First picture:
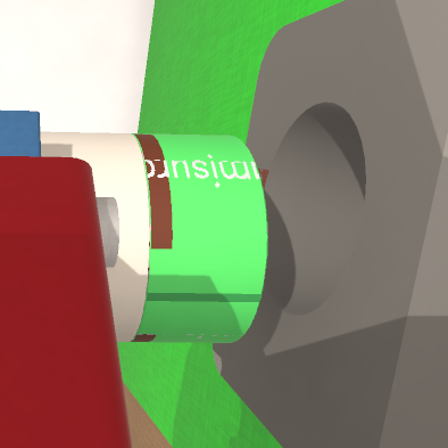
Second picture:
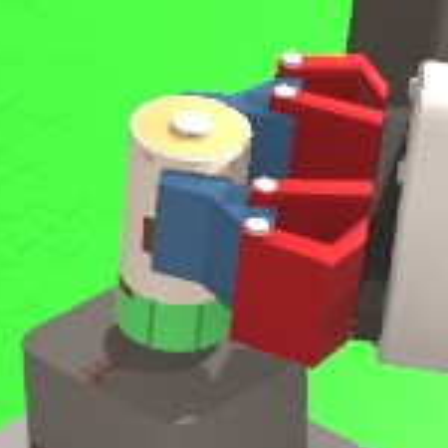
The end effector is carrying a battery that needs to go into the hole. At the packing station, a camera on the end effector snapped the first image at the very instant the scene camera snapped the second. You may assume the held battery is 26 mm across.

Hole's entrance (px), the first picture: (303, 208)
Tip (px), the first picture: (226, 238)
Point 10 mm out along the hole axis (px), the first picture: (224, 198)
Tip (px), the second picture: (172, 318)
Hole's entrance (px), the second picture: (160, 341)
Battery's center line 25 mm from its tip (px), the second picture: (181, 225)
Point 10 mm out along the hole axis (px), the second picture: (159, 303)
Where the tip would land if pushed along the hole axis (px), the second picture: (173, 350)
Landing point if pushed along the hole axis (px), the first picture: (292, 247)
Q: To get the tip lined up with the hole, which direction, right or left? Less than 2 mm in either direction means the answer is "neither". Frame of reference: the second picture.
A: Left
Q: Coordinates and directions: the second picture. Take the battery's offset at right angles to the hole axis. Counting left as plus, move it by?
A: 3 mm
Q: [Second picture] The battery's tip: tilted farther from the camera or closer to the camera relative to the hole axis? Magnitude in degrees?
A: 4° farther
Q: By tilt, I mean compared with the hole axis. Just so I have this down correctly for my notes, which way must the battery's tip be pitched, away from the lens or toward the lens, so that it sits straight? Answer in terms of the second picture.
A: Toward
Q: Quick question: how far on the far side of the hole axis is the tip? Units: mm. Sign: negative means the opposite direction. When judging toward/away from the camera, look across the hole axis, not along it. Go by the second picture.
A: -4
